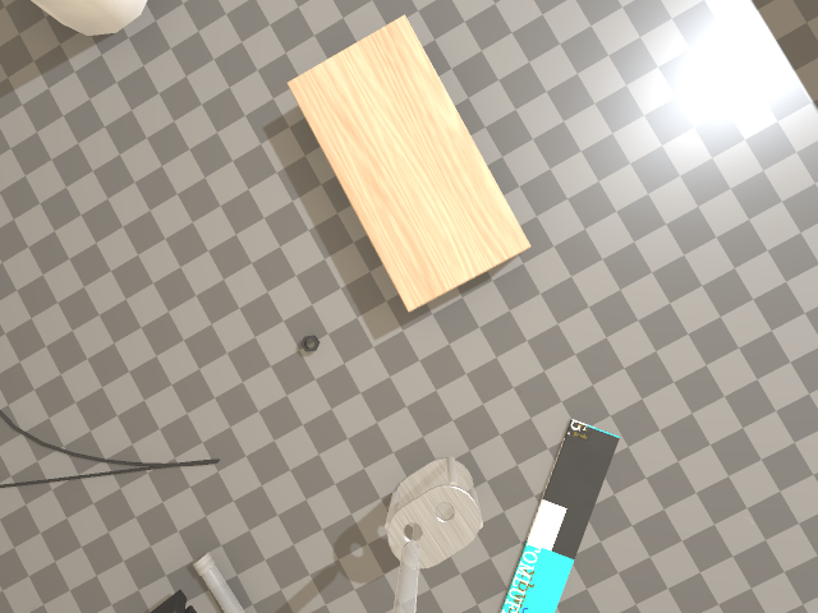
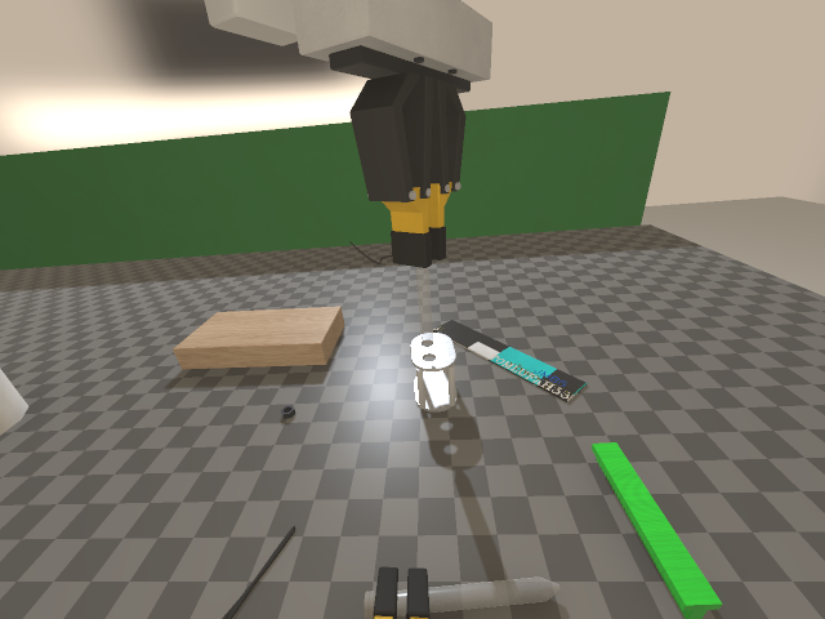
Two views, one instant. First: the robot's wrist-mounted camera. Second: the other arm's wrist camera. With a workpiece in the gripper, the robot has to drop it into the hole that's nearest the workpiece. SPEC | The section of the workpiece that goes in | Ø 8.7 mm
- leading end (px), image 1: (412, 541)
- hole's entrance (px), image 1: (412, 532)
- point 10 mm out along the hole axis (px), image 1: (411, 543)
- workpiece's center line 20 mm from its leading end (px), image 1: (409, 566)
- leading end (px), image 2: (428, 347)
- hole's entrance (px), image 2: (429, 357)
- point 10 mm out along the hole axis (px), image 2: (428, 346)
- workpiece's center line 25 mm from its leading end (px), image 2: (425, 318)
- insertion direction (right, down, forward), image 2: [0.08, 0.89, 0.46]
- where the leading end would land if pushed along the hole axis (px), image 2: (428, 357)
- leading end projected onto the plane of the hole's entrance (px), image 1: (413, 532)
